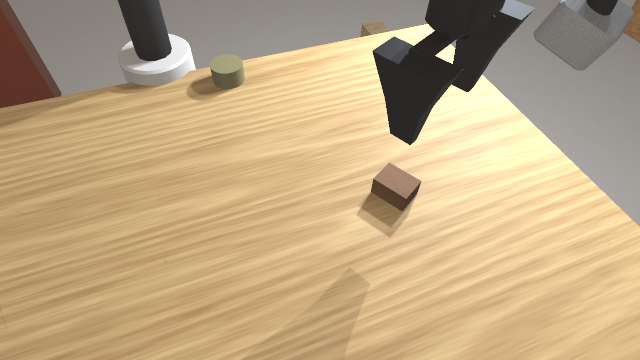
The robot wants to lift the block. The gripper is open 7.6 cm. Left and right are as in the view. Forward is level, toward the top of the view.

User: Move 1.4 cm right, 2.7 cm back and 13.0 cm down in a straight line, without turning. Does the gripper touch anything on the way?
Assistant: Yes.
